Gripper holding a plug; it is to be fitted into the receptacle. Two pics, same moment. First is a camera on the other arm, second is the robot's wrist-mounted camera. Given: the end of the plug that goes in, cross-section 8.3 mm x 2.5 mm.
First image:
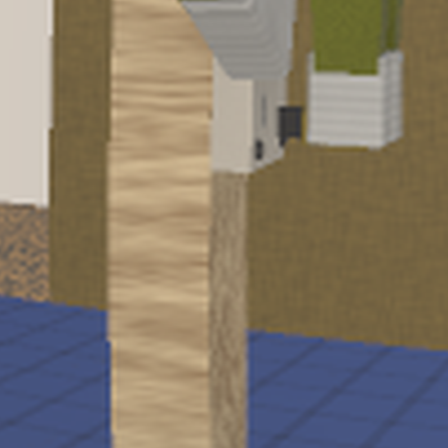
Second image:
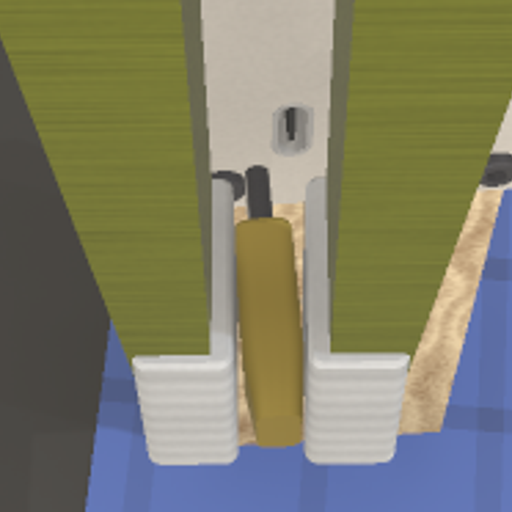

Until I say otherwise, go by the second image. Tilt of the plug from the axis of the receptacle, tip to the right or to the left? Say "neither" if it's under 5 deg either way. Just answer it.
neither
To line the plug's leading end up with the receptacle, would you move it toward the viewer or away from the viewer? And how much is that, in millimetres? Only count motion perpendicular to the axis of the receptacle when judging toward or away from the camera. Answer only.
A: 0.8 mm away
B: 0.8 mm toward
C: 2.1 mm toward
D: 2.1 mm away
C
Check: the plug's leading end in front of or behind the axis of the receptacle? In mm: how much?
2.1 mm behind
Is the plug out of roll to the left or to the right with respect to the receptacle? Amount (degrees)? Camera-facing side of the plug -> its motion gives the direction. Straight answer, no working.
1 deg left
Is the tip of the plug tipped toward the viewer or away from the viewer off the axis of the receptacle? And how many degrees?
1 deg toward
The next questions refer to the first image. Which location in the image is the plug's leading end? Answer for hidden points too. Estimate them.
[278, 121]
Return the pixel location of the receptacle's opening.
[263, 110]
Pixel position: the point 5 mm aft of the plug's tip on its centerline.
[296, 122]
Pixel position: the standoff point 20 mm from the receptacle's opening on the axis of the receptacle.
[338, 113]
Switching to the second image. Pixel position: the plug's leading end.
[257, 183]
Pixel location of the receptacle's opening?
[292, 130]
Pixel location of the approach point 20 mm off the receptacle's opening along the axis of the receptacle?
[309, 299]
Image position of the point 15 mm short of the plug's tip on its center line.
[268, 312]
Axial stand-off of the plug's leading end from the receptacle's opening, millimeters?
4.8 mm
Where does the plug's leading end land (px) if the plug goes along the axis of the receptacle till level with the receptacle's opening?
[253, 144]
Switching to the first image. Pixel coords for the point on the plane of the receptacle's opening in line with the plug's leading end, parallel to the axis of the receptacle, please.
[260, 120]
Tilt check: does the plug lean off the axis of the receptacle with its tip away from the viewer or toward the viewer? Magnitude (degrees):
0 deg
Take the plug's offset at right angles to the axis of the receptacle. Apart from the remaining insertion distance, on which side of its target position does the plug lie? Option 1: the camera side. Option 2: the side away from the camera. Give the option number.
1
